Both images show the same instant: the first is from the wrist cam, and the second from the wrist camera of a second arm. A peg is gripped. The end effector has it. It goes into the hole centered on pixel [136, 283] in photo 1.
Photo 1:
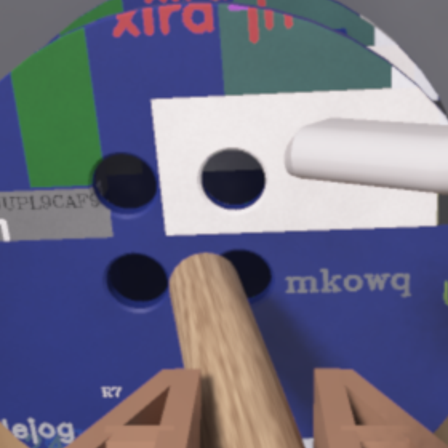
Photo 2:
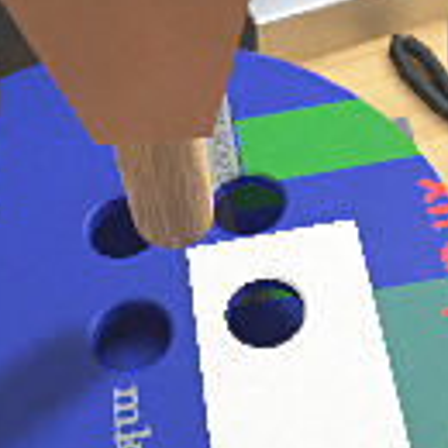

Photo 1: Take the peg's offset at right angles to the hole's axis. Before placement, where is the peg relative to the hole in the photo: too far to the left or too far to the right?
It's too far to the right.
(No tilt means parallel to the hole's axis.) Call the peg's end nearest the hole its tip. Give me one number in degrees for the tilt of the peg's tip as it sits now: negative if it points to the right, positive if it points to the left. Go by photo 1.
+11°
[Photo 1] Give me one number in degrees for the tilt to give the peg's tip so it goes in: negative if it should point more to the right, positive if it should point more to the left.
-11°
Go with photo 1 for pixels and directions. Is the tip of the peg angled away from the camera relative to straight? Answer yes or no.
yes
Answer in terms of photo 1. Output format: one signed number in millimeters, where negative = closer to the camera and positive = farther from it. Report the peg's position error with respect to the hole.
-17.8
